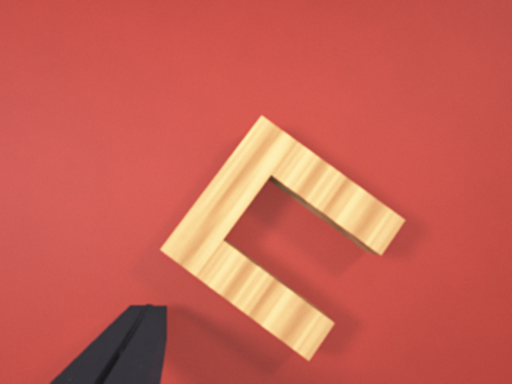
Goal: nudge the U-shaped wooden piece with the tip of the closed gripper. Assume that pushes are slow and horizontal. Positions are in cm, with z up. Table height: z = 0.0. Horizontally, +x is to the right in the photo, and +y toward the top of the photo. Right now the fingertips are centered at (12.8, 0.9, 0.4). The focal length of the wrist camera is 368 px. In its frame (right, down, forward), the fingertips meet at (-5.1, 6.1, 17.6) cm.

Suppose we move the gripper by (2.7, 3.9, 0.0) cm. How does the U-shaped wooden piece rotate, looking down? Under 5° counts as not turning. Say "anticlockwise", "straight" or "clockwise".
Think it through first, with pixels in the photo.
The push goes from (149, 319) to (208, 238).
In the photo, it goes mostly up.
The center of mass is at (272, 227).
The push's line passes left of the center of mass.
Pushing up, left of the center of mass, turns it clockwise.
Answer: clockwise

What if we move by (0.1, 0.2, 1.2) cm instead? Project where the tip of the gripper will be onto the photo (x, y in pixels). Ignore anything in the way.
(146, 321)

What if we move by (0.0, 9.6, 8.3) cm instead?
(84, 39)

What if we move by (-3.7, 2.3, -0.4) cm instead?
(77, 269)

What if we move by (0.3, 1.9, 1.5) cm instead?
(148, 284)
